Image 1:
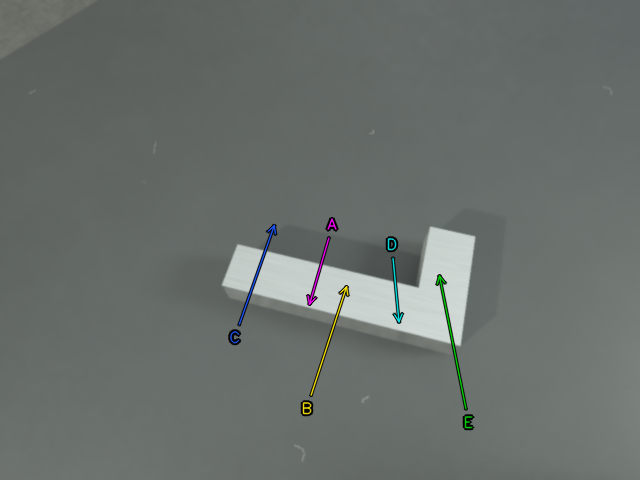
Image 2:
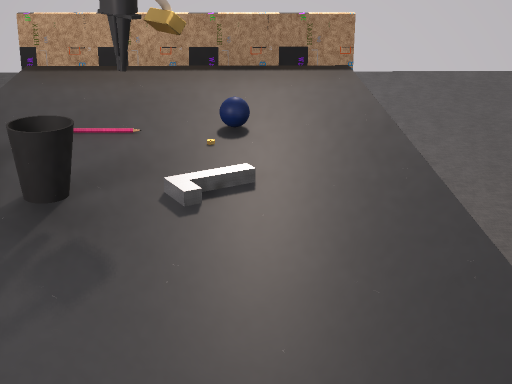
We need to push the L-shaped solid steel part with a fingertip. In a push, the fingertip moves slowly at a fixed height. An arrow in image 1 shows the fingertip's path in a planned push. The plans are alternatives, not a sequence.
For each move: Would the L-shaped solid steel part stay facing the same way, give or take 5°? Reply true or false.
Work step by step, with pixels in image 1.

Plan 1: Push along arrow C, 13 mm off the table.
Center of mass: (366, 291)
Path: (239, 324) to (274, 225)
Looking along the push, its line passes 67 mm left of the center of mass.
Pushing on the left turns it clockwise.
Answer: false

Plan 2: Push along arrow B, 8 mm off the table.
Center of mass: (366, 291)
Path: (311, 395) to (346, 286)
Looking along the push, its line passes 12 mm left of the center of mass.
Pushing on the left turns it clockwise.
Answer: false

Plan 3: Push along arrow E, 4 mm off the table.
Center of mass: (366, 291)
Path: (466, 409) to (439, 275)
Looking along the push, its line passes 48 mm right of the center of mass.
Pushing on the right turns it counterclockwise.
Answer: false

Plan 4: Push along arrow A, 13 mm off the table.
Center of mass: (366, 291)
Path: (328, 237) to (309, 304)
Looking along the push, its line passes 30 mm right of the center of mass.
Pushing on the right turns it counterclockwise.
Answer: false
